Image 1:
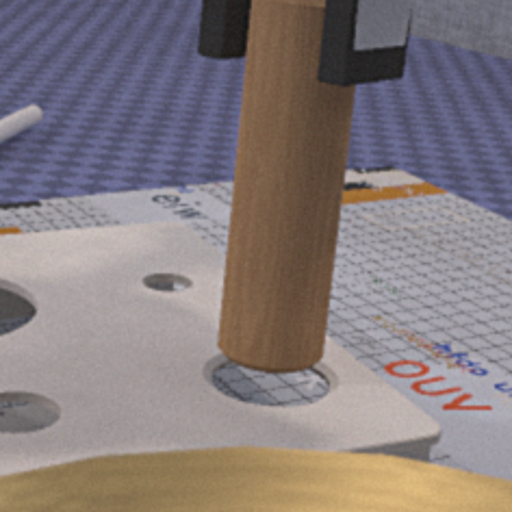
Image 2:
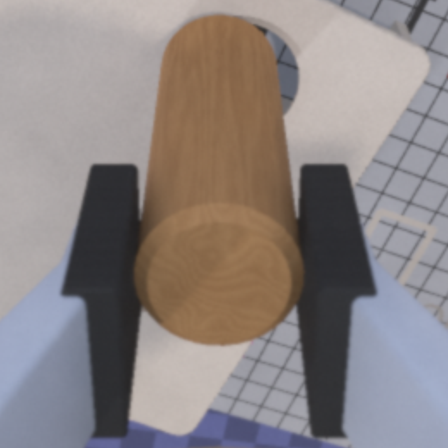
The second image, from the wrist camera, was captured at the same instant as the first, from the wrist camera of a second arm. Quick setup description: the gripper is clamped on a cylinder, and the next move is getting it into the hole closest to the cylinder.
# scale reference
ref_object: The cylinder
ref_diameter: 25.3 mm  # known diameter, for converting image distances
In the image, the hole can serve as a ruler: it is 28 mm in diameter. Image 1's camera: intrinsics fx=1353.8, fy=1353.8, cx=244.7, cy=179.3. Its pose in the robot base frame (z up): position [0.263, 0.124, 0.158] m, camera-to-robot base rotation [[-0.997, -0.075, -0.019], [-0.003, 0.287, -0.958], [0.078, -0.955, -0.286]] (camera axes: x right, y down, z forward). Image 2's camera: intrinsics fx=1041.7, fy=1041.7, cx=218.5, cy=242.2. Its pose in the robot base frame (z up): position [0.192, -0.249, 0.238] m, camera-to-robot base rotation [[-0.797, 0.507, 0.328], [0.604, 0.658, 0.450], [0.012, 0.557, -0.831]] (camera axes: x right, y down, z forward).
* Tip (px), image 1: (269, 356)
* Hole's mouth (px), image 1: (270, 375)
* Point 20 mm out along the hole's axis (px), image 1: (278, 295)
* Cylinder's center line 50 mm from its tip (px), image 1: (292, 151)
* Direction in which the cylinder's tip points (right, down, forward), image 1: [-0.10, 0.97, 0.24]
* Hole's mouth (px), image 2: (237, 83)
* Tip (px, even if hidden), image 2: (219, 67)
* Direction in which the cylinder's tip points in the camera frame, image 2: [0.00, -0.51, 0.86]
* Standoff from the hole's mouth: 2.1 mm
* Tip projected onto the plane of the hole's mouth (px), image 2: (218, 63)
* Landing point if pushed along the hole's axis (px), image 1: (268, 364)

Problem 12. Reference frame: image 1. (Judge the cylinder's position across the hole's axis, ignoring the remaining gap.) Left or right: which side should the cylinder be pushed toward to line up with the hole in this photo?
right

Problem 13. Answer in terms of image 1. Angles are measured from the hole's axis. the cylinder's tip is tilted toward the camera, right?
yes

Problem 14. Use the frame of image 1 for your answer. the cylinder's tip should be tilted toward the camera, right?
no

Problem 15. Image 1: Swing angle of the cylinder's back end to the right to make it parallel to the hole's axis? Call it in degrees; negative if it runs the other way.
-1

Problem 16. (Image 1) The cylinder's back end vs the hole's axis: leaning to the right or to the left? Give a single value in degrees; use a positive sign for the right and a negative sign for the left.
1

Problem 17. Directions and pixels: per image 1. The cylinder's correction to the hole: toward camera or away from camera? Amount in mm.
Toward camera, 6.3 mm.

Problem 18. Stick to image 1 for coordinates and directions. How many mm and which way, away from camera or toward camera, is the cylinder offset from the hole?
6.3 mm away from the camera.
